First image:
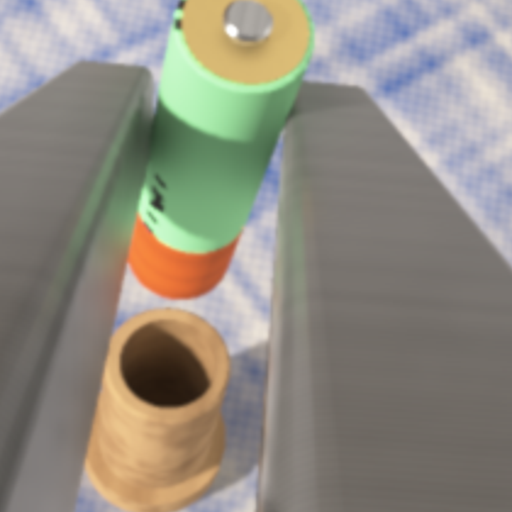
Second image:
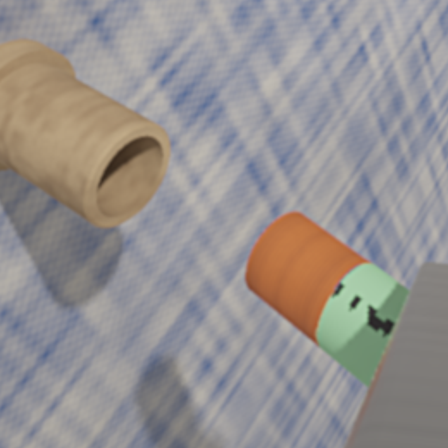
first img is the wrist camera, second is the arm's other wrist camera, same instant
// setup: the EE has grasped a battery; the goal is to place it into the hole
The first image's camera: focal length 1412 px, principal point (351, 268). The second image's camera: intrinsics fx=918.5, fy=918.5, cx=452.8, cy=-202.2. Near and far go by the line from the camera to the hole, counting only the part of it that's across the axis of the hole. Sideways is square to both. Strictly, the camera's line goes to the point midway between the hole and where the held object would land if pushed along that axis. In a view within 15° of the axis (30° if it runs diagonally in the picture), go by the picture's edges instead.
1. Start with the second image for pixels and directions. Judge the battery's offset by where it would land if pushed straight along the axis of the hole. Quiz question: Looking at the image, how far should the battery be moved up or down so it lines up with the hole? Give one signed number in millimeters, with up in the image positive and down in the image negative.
-1.4 mm
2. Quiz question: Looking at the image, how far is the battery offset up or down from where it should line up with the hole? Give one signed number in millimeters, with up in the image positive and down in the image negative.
+1.4 mm
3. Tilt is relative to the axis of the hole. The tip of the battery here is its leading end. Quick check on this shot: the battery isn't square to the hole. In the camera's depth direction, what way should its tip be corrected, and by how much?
Toward the camera, 2°
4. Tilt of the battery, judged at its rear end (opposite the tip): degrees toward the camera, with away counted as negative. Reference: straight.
2°
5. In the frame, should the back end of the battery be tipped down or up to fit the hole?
up
